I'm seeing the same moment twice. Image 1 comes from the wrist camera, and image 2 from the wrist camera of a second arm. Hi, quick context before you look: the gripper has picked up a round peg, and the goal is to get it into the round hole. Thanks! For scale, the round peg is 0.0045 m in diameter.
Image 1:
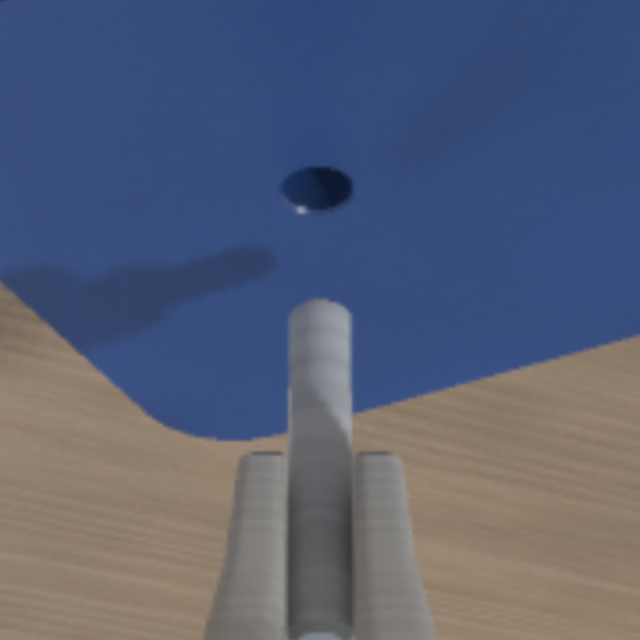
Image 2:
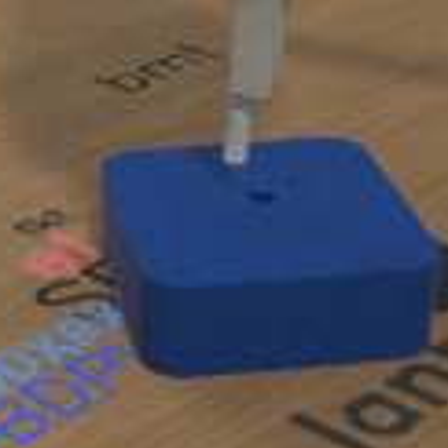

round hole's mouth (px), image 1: (317, 191)
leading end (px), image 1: (320, 311)
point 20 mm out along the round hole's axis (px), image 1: (322, 423)
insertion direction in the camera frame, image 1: [-0.02, -0.86, 0.50]
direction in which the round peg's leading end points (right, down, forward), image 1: [0.00, -0.84, 0.54]
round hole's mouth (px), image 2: (261, 197)
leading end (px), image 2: (235, 163)
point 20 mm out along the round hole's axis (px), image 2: (267, 103)
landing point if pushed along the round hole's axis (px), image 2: (233, 193)
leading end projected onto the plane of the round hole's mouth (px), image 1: (318, 237)
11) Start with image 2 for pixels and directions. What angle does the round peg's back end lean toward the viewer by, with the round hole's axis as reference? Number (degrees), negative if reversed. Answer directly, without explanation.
-1
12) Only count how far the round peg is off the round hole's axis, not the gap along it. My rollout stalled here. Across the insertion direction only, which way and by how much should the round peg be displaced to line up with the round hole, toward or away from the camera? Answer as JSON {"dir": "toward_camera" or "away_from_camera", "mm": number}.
{"dir": "toward_camera", "mm": 1.1}
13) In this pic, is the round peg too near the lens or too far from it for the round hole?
Too far
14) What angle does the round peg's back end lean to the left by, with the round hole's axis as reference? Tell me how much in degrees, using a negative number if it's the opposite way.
-2
